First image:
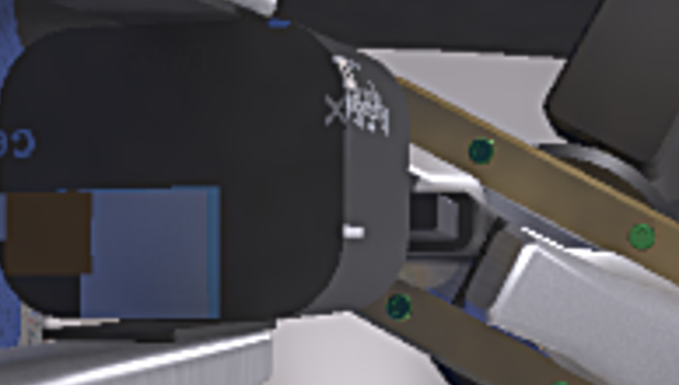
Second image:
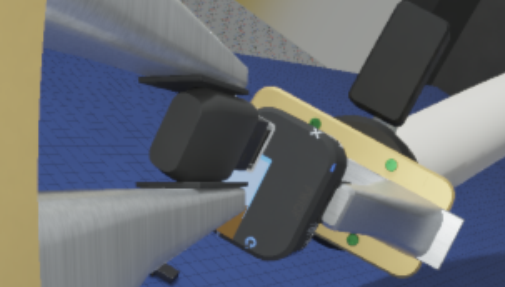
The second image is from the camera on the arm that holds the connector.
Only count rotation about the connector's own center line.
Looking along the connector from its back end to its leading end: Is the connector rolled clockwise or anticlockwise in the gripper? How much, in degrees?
28° clockwise
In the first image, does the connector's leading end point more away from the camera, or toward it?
toward
